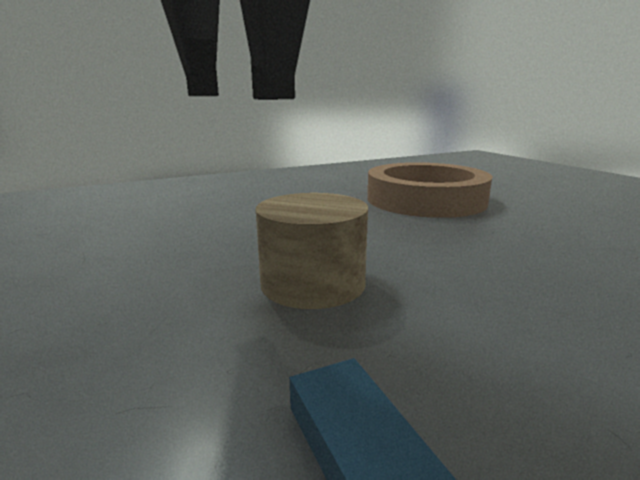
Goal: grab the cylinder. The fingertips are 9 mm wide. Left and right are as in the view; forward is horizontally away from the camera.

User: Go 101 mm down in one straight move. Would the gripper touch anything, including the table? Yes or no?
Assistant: Yes
